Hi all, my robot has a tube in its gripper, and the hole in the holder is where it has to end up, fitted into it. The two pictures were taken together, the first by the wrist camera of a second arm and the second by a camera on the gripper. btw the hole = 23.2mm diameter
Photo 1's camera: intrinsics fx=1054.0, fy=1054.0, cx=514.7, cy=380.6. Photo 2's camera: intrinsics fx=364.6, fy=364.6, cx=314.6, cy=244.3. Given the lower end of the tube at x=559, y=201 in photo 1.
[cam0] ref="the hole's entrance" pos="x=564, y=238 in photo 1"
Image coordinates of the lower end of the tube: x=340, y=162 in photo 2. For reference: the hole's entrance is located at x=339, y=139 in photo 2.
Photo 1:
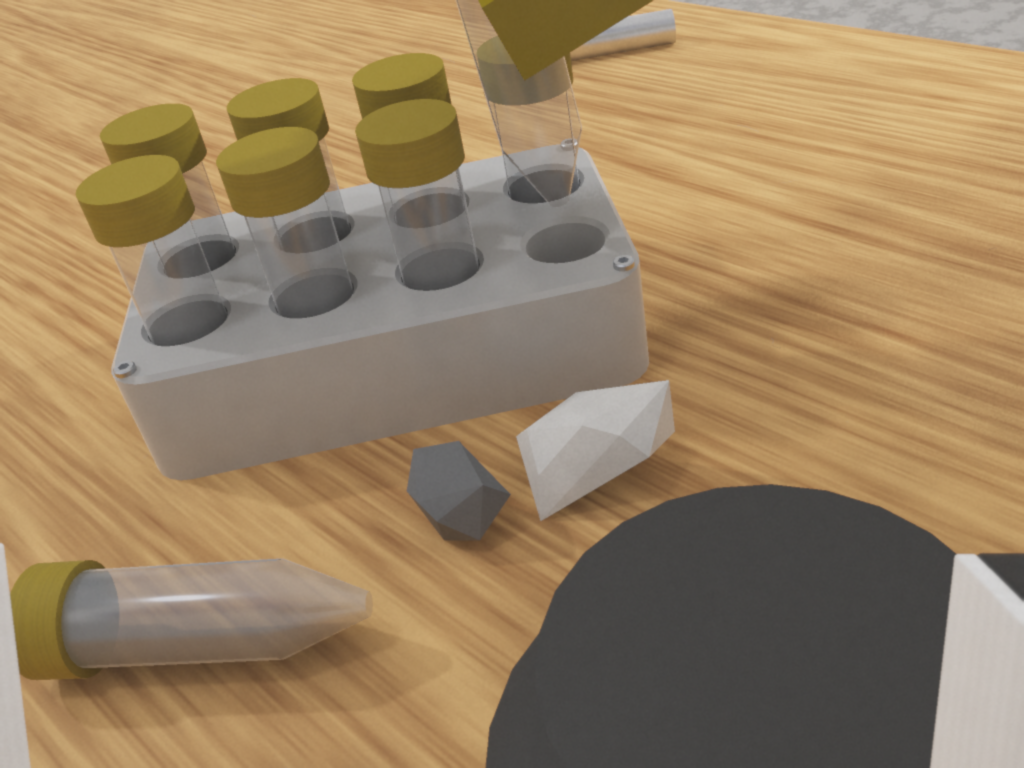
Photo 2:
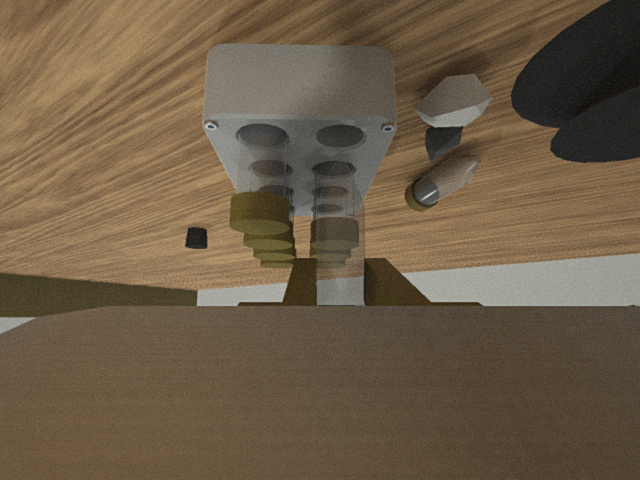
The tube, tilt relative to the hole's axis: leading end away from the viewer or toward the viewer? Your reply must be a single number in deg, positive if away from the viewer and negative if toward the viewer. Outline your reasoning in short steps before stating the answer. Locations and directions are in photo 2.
If it were straight, the tube would be seen about 65° from end-on
It's seen about 72° from end-on
Its tail end leans 72 - 65 = 7° away from the viewer, so its leading end points toward the viewer
Final answer: -7
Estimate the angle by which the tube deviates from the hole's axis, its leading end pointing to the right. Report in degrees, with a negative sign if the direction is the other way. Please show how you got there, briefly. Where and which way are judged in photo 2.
Leading end at x=340, y=162
50 mm back along its center line: x=340, y=267
If it were straight, that would be at x=341, y=266
The difference has a component of 1.2 px to the left
At about 2.2 px/mm, that's 1.2 / 2.2 = 0.5 mm
Its tail end leans asin(0.5 / 50) = 1° that way, so its leading end points to the right
Final answer: 1
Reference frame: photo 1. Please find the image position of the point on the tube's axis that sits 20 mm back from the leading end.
x=541, y=138
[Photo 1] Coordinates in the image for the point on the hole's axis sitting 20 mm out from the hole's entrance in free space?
x=555, y=176
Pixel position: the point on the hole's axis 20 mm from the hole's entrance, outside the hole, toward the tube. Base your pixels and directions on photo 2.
x=340, y=177
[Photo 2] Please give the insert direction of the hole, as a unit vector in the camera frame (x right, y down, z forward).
[0.00, -0.98, 0.21]
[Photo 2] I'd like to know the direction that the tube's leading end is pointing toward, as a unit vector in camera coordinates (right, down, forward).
[0.01, -0.99, 0.10]
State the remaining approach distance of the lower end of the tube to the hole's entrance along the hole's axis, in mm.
12.3 mm
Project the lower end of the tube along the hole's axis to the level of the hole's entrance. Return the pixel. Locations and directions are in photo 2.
x=340, y=139
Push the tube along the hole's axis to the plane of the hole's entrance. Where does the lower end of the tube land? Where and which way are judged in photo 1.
x=564, y=239
